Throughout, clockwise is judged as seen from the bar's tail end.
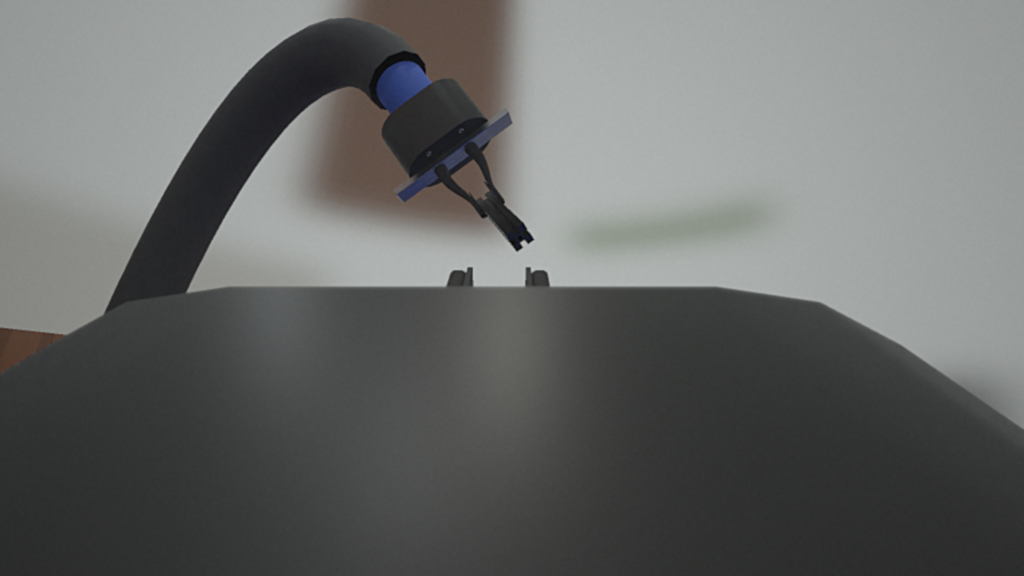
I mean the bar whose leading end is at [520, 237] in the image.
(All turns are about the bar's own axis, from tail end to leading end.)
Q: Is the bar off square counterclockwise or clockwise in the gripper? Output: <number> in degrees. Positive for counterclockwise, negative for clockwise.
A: 1
